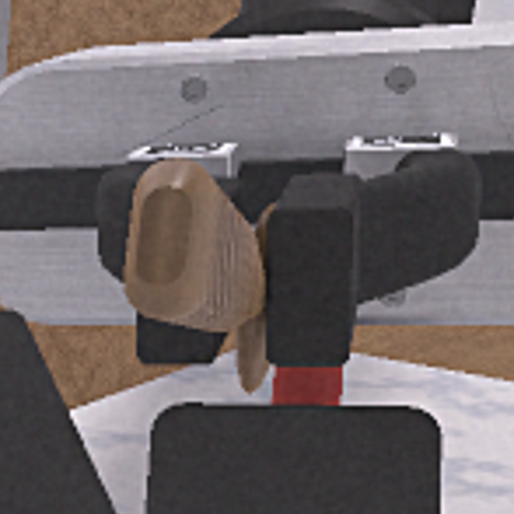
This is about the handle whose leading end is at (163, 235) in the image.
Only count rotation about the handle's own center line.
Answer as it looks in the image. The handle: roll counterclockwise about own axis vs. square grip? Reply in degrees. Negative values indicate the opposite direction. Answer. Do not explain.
-6
